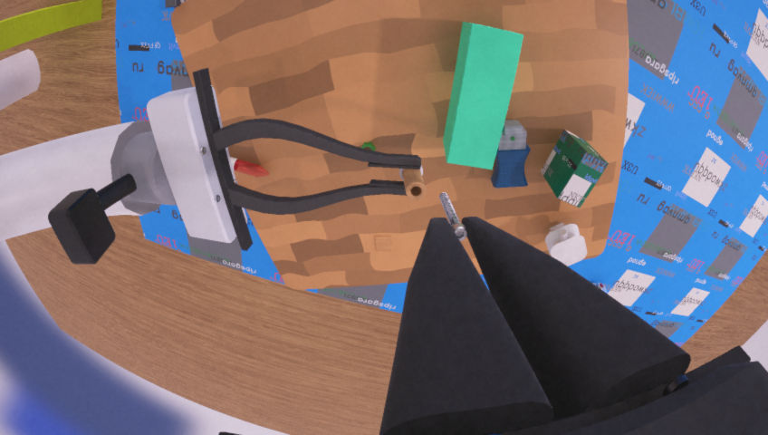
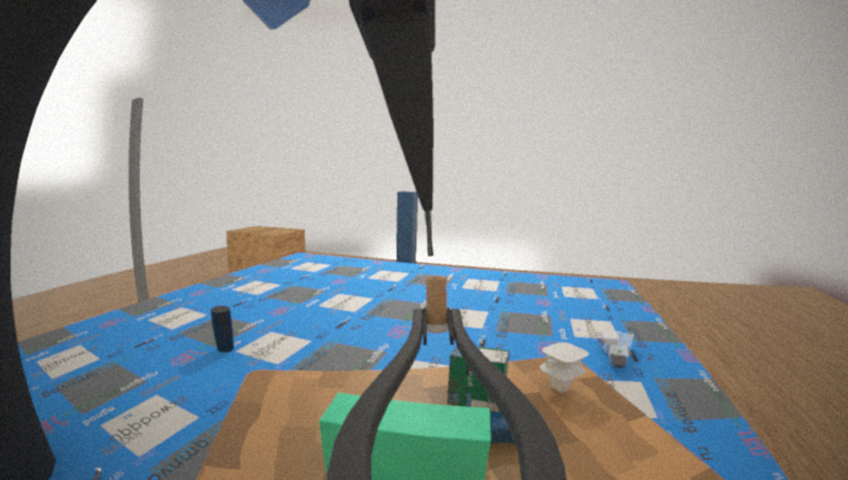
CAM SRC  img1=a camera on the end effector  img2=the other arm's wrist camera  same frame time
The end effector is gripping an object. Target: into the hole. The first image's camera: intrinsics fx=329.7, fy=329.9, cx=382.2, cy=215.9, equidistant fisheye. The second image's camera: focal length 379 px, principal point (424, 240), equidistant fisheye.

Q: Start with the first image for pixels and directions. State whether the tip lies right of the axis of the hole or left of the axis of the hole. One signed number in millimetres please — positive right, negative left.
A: 11

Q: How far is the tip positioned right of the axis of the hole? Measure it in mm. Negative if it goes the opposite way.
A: 11
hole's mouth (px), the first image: (416, 191)
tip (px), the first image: (443, 196)
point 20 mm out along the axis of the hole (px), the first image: (421, 213)
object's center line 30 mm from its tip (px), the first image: (458, 231)
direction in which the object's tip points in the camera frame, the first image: [-0.03, -0.49, 0.87]
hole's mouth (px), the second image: (435, 277)
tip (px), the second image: (430, 256)
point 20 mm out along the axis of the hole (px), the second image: (434, 234)
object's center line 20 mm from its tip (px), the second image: (428, 215)
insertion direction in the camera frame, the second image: [0.03, 1.00, 0.03]
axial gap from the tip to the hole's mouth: 9 mm
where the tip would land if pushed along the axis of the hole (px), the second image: (431, 274)
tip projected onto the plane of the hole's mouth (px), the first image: (440, 187)
